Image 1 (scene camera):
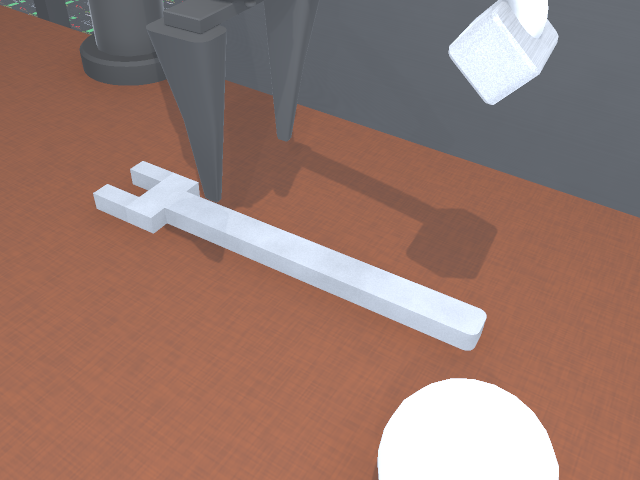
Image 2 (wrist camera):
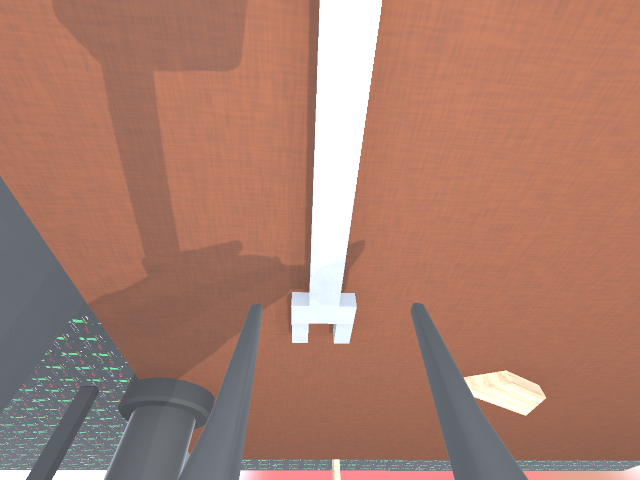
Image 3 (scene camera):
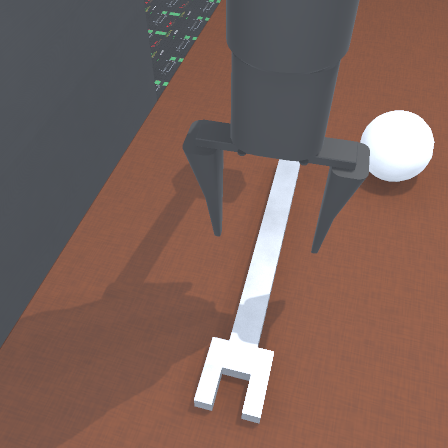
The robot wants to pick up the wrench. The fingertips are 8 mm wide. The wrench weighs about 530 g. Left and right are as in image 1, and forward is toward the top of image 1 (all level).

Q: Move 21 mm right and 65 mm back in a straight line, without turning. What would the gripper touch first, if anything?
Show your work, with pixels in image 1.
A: Path of the gripper's tip: (251, 166) to (285, 247)
Height above the table: 57 mm to 57 mm
Nothing is in the way.
Answer: Nothing
